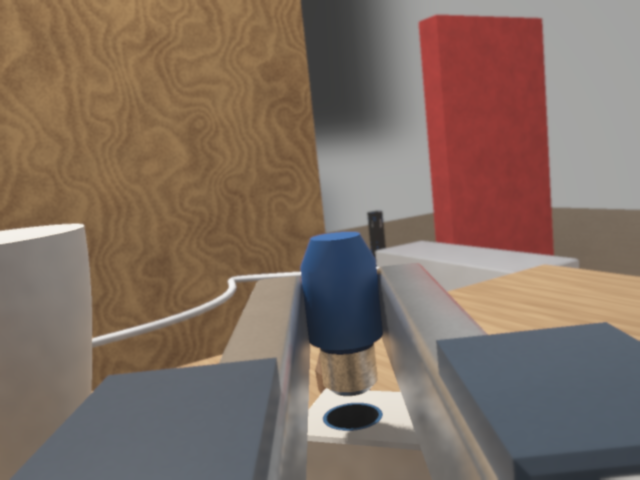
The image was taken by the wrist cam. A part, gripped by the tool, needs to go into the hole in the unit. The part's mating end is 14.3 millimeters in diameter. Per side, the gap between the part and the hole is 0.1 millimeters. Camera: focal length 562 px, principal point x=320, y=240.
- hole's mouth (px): x=352, y=416
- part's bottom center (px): x=351, y=388
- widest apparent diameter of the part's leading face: 38 px
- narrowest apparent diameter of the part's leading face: 16 px
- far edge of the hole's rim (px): x=351, y=404
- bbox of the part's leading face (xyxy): [332, 380, 370, 396]
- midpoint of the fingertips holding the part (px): x=342, y=310
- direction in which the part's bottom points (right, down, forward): [0.11, 0.98, 0.15]
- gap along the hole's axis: 10.6 mm
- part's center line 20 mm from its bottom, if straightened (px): x=343, y=314
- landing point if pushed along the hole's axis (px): x=355, y=426

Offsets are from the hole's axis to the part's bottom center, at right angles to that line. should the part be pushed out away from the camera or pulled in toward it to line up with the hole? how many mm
pushed out away from the camera, 5.9 mm

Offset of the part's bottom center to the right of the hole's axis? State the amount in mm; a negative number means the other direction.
0.4

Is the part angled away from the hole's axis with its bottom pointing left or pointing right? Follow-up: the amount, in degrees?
0°
